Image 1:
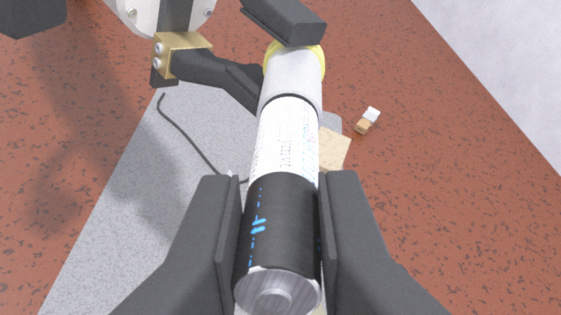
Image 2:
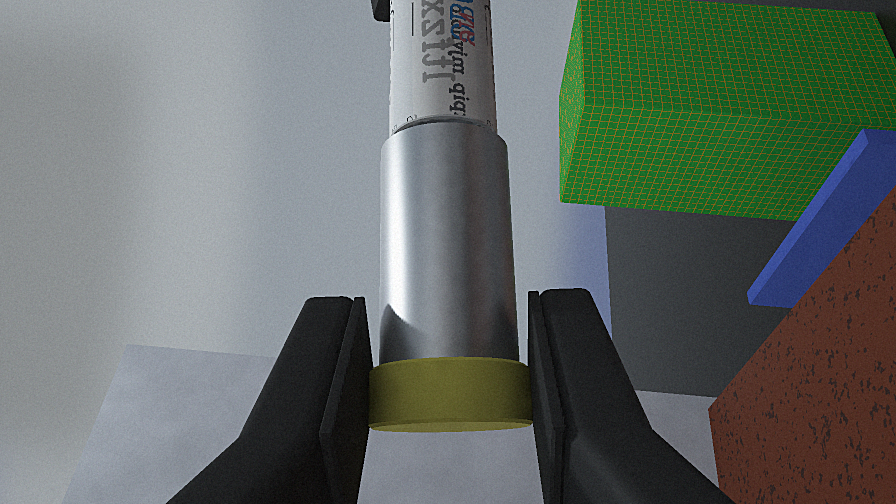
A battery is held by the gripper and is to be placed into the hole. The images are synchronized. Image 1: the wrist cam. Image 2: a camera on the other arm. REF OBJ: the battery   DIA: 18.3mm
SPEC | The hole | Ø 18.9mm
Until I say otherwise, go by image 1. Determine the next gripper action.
It's lined up and straight, so slide it straight in.
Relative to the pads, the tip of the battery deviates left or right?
right
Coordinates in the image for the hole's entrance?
(289, 119)
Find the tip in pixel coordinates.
(288, 121)
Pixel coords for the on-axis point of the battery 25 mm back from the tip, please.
(285, 170)
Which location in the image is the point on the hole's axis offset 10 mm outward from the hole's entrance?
(287, 136)
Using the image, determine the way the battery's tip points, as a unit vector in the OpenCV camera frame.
[0.06, -0.60, 0.80]
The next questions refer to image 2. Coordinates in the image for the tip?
(443, 143)
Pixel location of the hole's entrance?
(444, 153)
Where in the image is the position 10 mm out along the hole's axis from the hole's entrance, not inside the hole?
(443, 101)
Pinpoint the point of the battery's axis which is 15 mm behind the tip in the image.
(441, 67)
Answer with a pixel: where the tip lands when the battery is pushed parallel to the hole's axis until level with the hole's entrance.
(444, 153)
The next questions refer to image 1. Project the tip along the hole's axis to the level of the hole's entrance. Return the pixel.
(289, 118)
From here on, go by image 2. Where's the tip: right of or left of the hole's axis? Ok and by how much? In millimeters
0.0 mm
